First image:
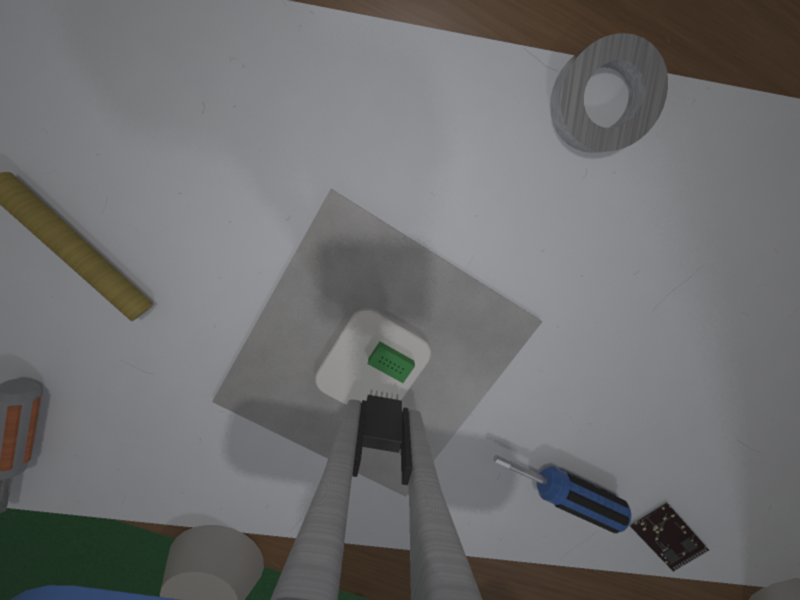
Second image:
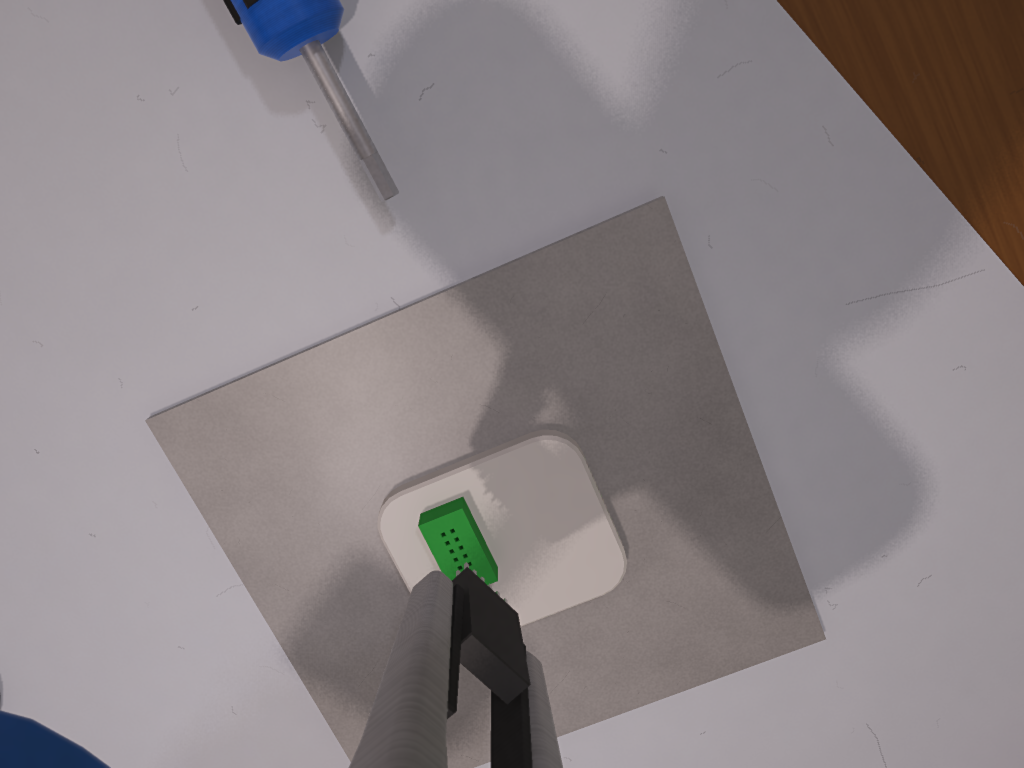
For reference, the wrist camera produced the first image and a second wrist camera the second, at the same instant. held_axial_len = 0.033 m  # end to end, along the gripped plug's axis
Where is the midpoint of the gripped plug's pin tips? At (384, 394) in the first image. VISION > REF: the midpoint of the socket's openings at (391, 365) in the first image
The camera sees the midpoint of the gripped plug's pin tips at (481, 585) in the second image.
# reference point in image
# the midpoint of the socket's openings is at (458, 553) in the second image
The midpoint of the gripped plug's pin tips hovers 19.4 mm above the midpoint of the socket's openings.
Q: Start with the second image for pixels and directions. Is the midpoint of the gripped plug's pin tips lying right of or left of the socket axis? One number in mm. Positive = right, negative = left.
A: 5.9
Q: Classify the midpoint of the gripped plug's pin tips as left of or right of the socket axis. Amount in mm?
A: Right, 5.9 mm
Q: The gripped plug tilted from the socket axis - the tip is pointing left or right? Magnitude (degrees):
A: Left, 3 degrees
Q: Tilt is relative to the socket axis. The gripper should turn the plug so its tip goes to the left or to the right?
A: So the tip goes to the right.
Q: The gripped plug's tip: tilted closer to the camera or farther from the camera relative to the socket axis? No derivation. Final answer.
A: Farther
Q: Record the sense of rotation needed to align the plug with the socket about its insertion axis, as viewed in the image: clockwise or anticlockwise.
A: clockwise
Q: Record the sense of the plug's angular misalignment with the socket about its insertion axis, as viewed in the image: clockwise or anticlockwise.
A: anticlockwise
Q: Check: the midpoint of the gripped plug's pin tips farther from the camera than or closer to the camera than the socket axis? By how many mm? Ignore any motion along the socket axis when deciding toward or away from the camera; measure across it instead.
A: Closer, 3.0 mm
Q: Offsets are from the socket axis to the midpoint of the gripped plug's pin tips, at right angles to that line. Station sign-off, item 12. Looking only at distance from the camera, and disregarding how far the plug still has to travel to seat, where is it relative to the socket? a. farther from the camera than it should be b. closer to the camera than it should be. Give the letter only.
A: b
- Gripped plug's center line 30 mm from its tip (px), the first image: (381, 438)
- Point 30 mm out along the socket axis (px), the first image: (391, 396)
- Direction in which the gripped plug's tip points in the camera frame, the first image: [0.00, -0.38, 0.92]
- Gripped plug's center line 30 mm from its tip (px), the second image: (489, 660)
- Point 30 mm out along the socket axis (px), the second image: (452, 622)
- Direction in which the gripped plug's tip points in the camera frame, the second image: [-0.08, -0.25, 0.97]
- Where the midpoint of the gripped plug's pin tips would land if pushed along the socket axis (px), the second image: (482, 544)
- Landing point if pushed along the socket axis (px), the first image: (384, 374)
